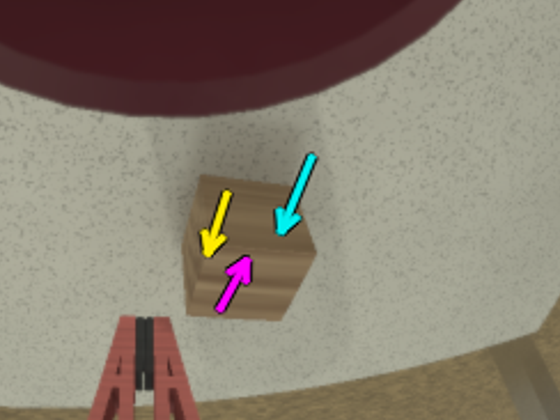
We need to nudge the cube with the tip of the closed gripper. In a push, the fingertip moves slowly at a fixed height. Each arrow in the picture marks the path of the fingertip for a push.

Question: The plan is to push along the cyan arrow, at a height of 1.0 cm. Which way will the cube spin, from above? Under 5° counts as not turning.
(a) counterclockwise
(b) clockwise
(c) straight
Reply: b

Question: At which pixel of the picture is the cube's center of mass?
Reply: [242, 249]

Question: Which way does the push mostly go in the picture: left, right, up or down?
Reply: down
